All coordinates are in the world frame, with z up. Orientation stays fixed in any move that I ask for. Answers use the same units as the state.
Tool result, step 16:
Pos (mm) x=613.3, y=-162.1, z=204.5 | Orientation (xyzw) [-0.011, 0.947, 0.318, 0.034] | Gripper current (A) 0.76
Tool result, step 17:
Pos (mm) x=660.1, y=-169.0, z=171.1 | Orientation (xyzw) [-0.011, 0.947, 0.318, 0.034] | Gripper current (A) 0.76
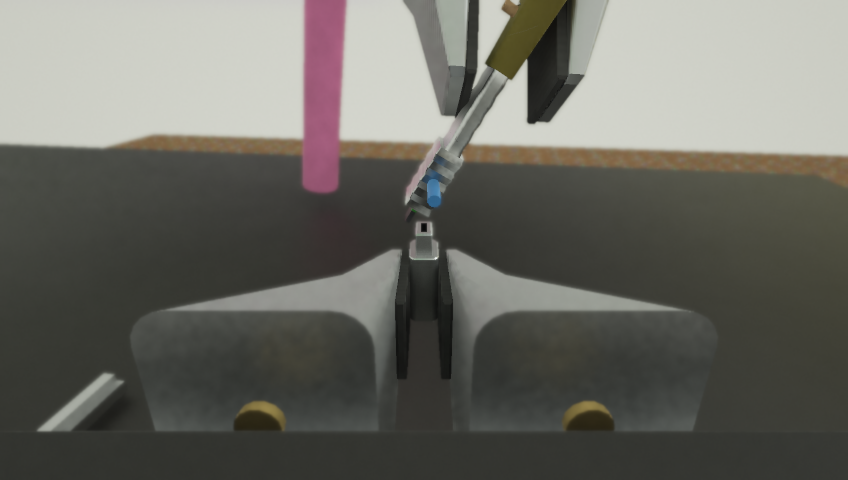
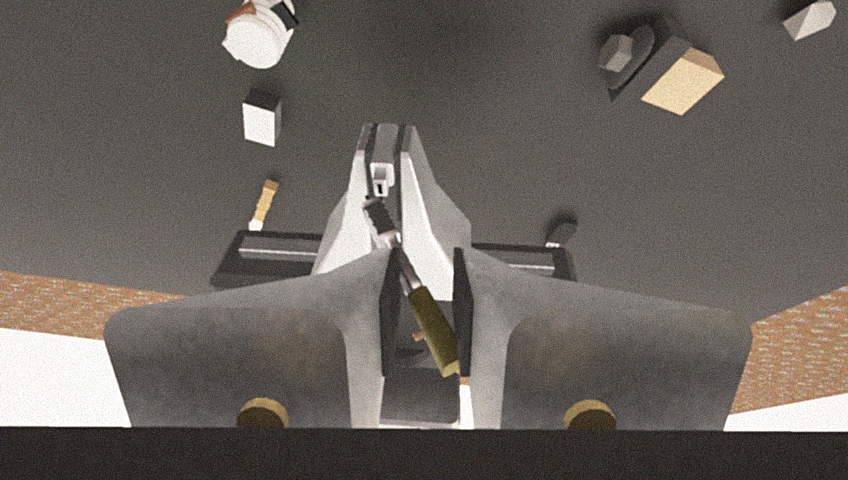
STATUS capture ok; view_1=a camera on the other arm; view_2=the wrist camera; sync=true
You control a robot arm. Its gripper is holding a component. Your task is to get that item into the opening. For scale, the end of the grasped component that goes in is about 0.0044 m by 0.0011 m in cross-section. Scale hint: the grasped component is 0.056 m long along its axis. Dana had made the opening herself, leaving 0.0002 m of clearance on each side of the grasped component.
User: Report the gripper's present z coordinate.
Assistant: 171.1 mm
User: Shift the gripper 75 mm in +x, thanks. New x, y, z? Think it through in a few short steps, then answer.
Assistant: Now at x=660.1, y=-169.0, z=171.1
Move by x=75.0, y=0.0, z=0.0
x: 660.1 + 75.0 = 735.1
y: -169.0 + 0.0 = -169.0
z: 171.1 + 0.0 = 171.1
Answer: x=735.1, y=-169.0, z=171.1
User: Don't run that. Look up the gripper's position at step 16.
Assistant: x=613.3, y=-162.1, z=204.5
